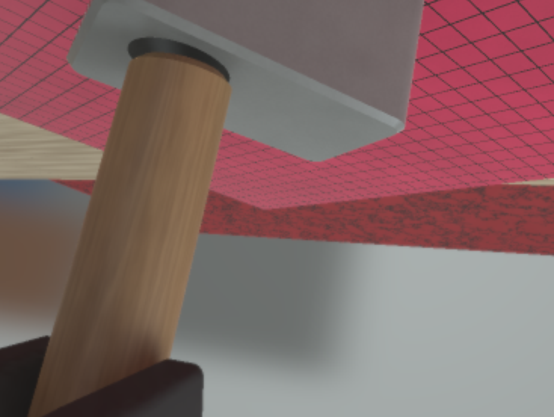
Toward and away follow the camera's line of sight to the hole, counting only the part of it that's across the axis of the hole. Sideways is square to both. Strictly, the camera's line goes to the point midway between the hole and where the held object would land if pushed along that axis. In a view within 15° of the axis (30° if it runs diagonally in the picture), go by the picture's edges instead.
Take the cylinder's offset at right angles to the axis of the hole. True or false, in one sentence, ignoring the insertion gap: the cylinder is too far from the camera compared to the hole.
False, it is not too far from the camera.

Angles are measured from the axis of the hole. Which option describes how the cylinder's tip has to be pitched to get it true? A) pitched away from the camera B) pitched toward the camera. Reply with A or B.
A

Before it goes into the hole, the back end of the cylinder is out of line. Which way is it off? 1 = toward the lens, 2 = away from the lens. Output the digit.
2

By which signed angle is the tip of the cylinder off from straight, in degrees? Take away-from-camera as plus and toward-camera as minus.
-6°

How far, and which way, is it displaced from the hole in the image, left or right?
1.1 mm right

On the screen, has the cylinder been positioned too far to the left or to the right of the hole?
It has been positioned too far to the right.

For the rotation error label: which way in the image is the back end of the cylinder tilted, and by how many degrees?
Right, 3°

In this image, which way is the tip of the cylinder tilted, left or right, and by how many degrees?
Left, 3 degrees

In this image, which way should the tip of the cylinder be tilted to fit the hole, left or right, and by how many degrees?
Right, 3 degrees
